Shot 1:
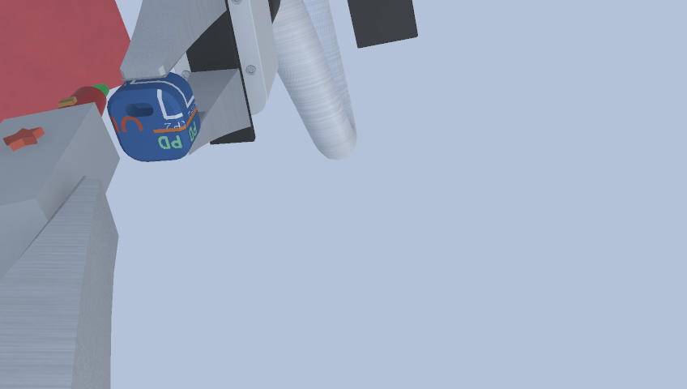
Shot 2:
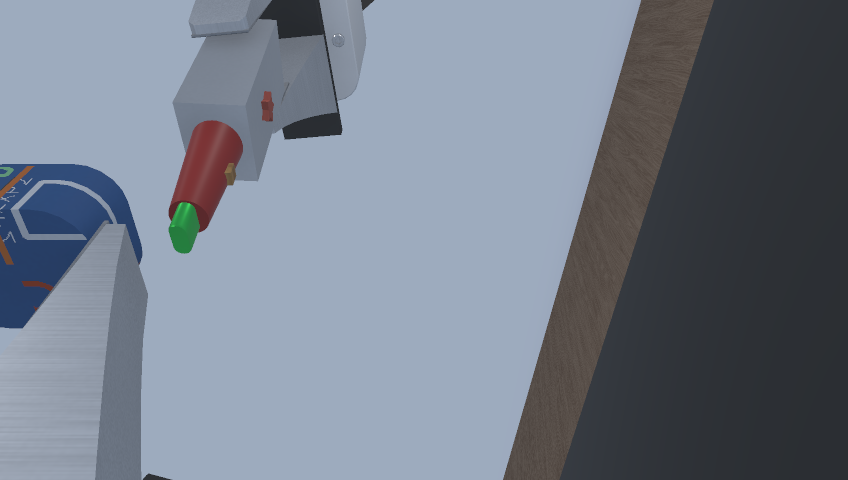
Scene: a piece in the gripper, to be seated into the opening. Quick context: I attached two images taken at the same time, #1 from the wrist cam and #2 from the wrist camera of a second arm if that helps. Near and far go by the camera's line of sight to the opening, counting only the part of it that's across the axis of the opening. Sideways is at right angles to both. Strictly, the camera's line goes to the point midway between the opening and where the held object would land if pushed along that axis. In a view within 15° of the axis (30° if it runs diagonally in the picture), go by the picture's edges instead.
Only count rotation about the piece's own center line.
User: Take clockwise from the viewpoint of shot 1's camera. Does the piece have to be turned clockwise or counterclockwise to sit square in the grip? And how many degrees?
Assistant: 8° clockwise

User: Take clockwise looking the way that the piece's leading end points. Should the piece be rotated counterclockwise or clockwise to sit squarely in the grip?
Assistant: clockwise
